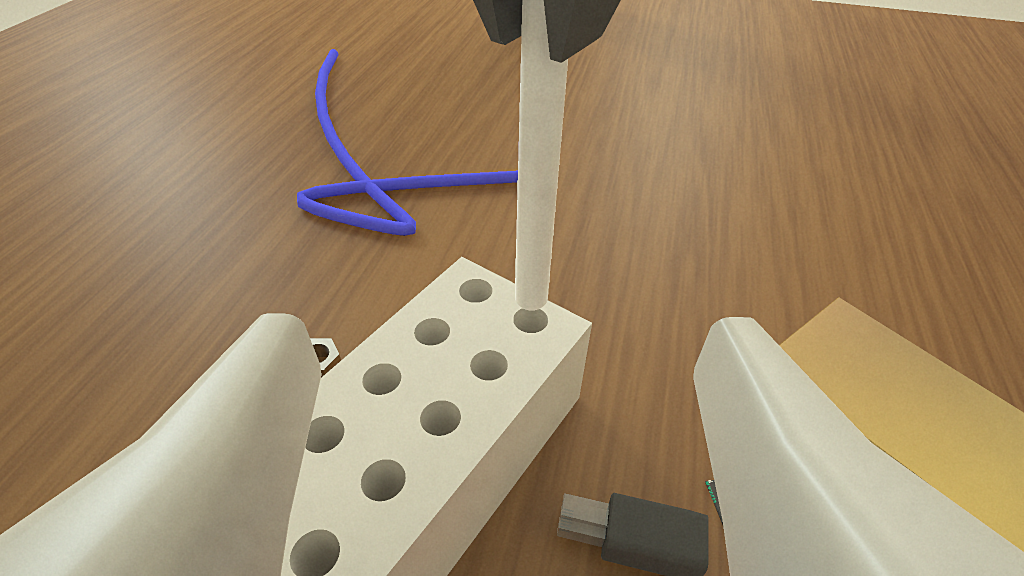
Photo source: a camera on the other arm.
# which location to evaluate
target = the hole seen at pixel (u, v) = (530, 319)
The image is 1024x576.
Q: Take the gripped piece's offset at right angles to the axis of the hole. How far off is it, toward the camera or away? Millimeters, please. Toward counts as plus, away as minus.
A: +8.4 mm
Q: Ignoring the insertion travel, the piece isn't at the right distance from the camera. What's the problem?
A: It's too close to the camera.
